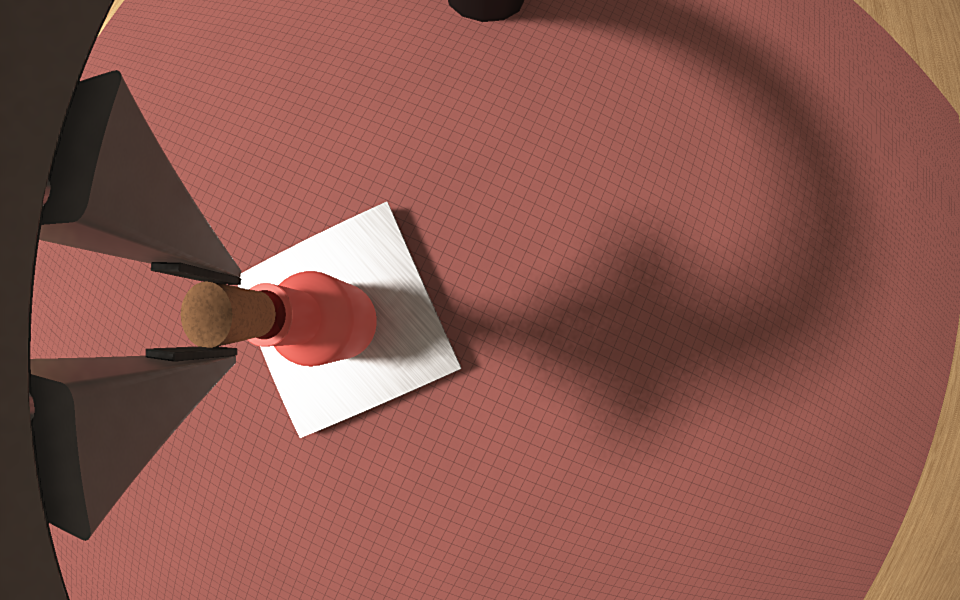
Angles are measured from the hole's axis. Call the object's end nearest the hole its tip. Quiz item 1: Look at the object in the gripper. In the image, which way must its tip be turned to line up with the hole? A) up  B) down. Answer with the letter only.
B
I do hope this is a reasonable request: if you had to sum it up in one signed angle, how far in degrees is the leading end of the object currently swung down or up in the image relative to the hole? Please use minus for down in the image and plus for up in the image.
+3°
